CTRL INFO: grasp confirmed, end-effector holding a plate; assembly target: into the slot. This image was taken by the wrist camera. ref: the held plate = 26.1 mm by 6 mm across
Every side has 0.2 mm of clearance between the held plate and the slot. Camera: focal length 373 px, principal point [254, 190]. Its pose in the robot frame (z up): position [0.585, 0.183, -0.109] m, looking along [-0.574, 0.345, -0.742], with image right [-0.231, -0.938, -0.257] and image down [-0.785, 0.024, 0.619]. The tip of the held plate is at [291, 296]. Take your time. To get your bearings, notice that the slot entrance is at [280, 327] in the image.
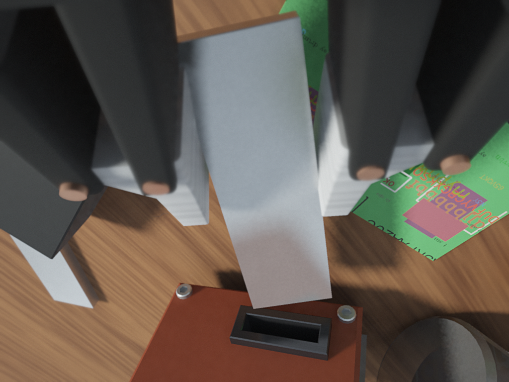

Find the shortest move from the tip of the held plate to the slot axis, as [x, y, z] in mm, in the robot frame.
[0.4, 3.8, 5.4]
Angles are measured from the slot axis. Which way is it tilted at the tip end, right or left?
right
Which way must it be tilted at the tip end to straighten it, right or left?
left
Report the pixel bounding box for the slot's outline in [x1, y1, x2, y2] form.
[241, 313, 320, 342]
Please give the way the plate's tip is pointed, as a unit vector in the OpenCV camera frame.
[0.19, 0.78, 0.59]
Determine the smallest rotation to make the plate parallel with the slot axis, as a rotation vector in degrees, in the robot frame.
[0, 0, -3]
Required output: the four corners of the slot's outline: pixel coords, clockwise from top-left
[246, 313], [320, 325], [317, 342], [241, 329]
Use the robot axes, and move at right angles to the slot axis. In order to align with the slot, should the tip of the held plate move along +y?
yes
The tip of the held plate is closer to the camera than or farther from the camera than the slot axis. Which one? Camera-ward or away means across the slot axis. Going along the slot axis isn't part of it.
farther
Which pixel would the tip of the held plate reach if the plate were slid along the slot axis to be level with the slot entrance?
[294, 315]
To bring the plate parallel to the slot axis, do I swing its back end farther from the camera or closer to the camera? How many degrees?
closer, 1°
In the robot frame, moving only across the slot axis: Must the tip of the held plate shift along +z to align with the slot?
yes
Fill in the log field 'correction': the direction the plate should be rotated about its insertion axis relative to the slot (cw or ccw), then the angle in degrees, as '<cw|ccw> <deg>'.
cw 17
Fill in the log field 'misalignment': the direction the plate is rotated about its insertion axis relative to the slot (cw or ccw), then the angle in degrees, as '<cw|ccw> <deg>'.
ccw 17
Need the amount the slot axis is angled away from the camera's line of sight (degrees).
32°
